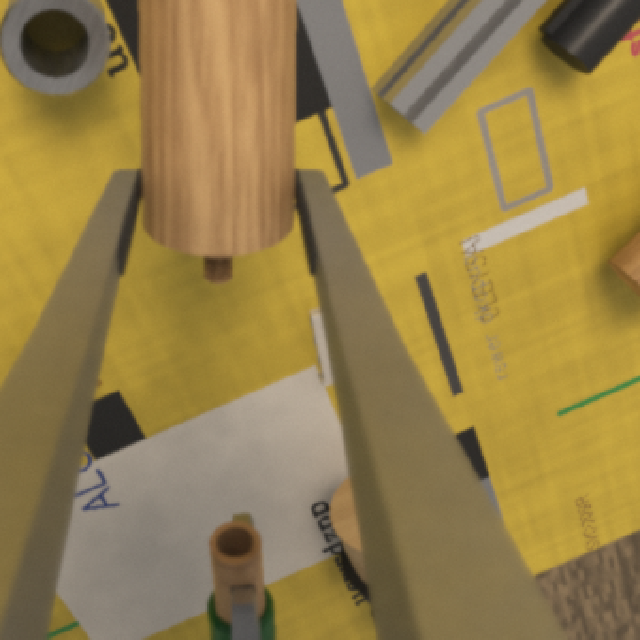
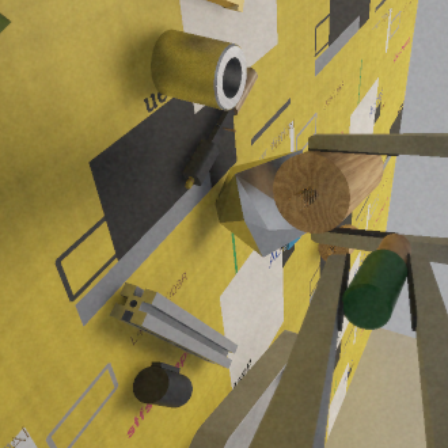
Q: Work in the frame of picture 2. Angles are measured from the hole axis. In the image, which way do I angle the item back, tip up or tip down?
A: Tip down
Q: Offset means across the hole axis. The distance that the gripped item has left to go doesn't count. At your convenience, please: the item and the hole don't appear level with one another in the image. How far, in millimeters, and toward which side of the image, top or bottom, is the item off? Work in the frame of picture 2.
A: Toward the top, 1.1 mm
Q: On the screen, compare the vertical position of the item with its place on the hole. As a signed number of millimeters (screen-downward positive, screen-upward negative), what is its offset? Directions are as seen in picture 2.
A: -1.1 mm
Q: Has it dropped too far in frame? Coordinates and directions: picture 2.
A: No
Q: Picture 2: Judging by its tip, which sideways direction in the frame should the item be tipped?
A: Right
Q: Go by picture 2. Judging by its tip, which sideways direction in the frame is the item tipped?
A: Left
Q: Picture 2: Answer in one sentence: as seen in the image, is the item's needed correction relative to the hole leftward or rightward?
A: Its needed correction is rightward.
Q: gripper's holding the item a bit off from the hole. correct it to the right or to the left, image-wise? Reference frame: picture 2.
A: to the right
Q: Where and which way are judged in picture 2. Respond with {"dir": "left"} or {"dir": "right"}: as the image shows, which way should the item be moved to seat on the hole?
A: {"dir": "right"}
